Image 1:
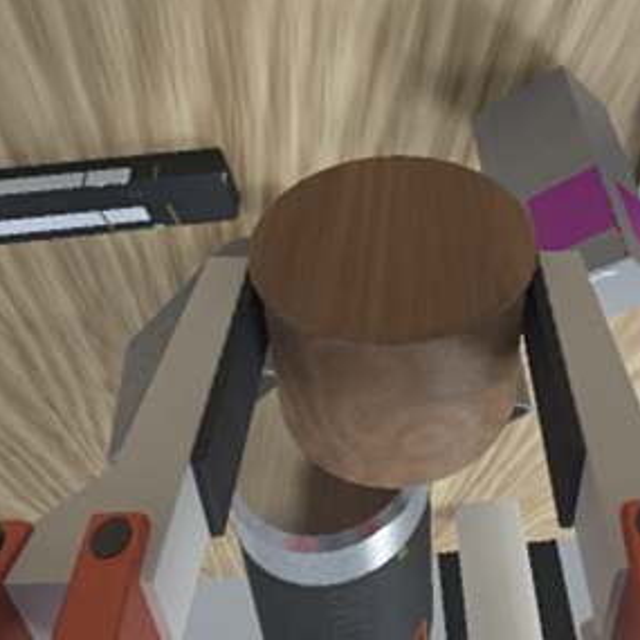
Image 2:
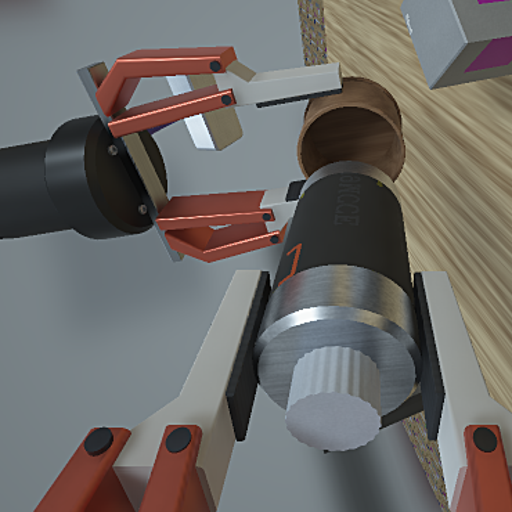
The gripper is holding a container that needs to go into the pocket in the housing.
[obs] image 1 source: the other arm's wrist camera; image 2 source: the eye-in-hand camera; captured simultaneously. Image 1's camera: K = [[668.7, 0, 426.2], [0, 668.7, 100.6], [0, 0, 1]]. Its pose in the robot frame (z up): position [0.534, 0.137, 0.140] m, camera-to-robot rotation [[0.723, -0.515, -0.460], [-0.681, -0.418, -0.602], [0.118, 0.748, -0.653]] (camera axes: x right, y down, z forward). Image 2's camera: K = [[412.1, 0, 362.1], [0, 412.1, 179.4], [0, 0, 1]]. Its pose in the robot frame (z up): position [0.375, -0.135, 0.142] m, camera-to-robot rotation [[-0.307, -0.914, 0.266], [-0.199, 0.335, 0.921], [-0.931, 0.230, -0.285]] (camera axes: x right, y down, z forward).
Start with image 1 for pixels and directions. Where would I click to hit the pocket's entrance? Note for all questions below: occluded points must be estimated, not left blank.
(398, 374)
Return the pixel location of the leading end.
(327, 441)
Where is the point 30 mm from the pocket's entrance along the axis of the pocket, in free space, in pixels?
(401, 465)
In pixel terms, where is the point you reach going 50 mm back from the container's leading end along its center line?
(344, 573)
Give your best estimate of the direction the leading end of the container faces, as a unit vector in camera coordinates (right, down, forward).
[-0.02, -0.89, -0.45]
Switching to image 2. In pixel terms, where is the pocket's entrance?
(351, 155)
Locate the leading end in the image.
(350, 204)
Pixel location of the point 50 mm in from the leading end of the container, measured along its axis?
(343, 283)
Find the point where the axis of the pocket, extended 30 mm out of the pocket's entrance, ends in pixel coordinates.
(349, 187)
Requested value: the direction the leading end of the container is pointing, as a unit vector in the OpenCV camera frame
[0.01, -0.46, 0.89]
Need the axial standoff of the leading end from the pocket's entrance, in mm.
16.5 mm
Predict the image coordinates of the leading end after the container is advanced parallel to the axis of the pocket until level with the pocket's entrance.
(351, 185)
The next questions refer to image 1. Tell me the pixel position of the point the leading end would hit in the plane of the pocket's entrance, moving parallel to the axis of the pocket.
(321, 388)
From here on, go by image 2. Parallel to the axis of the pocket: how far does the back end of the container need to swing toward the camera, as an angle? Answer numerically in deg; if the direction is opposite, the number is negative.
-0.8
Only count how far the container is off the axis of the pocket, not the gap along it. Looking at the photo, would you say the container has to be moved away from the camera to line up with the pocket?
No
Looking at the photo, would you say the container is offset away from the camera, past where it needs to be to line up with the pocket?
Yes
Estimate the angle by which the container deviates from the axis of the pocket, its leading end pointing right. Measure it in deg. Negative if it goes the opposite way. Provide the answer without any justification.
0.9
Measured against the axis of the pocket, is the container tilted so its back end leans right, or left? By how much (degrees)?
left, 0.9°
